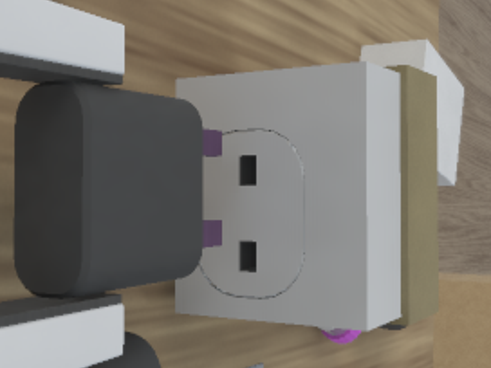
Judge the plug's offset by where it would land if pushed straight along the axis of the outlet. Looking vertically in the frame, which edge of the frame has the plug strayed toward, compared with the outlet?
The top edge

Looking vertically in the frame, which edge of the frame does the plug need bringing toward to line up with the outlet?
The bottom edge

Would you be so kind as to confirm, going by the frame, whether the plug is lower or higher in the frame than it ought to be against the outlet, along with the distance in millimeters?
Higher, 6.7 mm

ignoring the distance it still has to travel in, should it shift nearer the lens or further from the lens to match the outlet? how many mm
nearer the lens, 3.2 mm

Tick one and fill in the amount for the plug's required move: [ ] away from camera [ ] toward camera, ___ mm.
Toward camera, 3.2 mm
